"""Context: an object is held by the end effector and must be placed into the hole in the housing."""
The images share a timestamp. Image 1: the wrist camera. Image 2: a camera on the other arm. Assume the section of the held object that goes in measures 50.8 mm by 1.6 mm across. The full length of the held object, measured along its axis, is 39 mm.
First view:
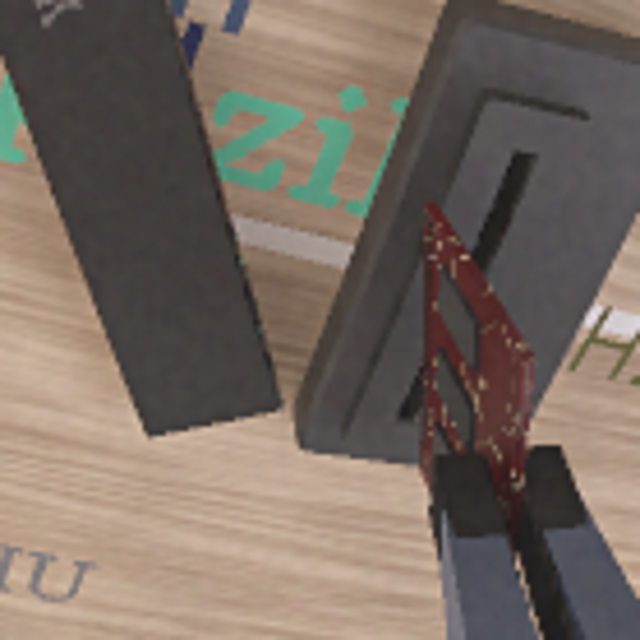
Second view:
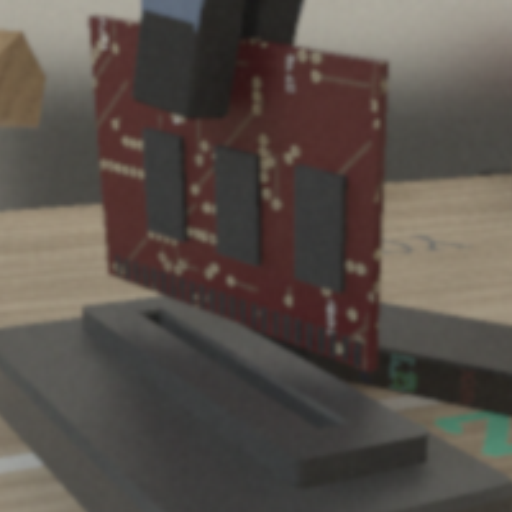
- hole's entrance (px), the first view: (462,299)
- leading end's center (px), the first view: (427,346)
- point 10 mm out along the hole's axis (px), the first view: (476,340)
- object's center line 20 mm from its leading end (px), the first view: (469,427)
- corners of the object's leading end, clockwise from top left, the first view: (424,206), (435,204), (428,464), (418,466)
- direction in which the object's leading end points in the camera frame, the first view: [-0.16, -0.43, 0.89]
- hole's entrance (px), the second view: (229,359)
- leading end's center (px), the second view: (229,317)
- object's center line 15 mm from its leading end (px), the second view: (227,215)
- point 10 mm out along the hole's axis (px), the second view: (229,287)
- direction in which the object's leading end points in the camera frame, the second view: [0.02, 0.89, 0.45]
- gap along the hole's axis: 3.4 mm
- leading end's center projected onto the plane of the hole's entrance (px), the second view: (229,340)
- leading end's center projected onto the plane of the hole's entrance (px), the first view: (423,332)
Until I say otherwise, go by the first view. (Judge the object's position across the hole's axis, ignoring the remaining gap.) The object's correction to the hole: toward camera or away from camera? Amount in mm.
Toward camera, 3.8 mm.
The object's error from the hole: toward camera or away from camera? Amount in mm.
Away from camera, 3.8 mm.
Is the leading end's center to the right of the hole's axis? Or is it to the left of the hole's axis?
left
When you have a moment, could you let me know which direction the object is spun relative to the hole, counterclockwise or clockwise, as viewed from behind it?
Counterclockwise
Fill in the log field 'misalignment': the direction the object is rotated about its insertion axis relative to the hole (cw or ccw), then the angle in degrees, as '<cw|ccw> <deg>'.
ccw 18.4
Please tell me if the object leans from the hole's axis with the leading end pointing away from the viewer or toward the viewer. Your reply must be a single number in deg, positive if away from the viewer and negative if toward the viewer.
1.9
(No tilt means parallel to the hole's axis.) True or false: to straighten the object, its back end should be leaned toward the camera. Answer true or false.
false
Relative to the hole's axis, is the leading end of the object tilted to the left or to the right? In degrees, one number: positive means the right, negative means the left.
-7.2
